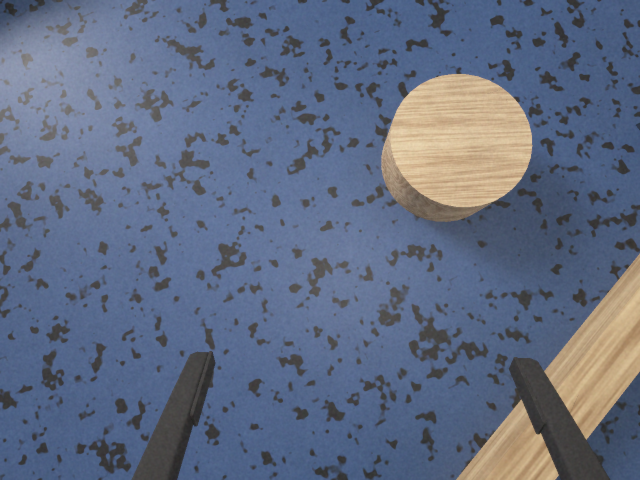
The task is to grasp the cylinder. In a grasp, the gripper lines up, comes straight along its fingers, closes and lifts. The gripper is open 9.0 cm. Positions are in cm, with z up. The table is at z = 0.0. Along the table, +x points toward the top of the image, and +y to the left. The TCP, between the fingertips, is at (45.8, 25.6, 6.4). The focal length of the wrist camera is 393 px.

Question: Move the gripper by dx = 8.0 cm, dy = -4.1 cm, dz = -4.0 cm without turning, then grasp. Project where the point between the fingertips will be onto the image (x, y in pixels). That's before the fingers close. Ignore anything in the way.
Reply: (444, 154)

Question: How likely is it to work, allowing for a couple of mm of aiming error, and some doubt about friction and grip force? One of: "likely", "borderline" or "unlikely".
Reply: likely

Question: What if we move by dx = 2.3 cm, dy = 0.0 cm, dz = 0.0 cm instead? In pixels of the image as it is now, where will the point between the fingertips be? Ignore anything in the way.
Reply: (360, 283)

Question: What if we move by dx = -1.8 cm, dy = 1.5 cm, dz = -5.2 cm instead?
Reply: (317, 386)

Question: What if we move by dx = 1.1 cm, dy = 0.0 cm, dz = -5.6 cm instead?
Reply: (350, 316)

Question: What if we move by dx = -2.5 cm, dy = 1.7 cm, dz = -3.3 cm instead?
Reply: (309, 414)
